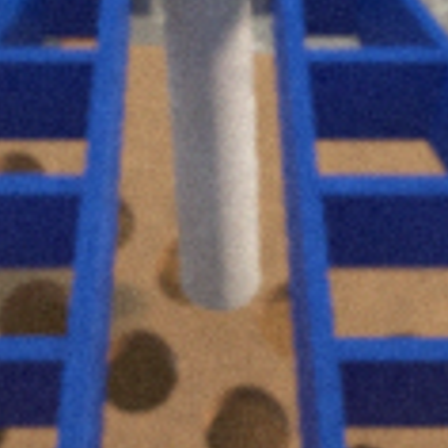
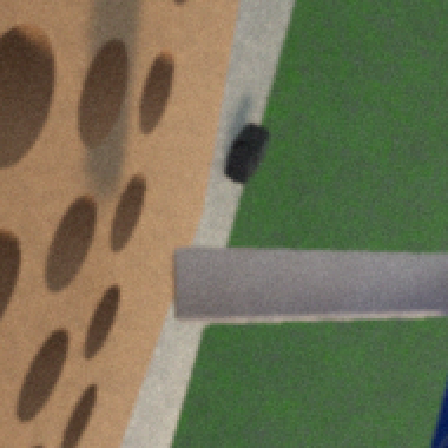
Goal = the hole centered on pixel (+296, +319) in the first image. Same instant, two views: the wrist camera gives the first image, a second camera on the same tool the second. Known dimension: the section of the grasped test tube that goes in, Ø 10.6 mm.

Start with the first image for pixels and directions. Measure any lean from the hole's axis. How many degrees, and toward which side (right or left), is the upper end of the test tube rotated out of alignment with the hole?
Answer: 5.3° to the left
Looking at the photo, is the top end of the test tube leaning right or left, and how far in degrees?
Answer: Left, 5.3°
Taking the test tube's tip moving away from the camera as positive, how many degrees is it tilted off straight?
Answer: -20.9°
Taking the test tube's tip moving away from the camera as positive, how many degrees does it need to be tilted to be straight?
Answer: 20.9°
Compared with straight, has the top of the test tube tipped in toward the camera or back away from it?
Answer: It has tipped 20.9 degrees back away from the camera.
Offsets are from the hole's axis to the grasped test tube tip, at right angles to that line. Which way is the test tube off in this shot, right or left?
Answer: It's off to the left.
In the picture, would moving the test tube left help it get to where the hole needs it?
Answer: No
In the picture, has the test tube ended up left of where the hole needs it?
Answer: Yes
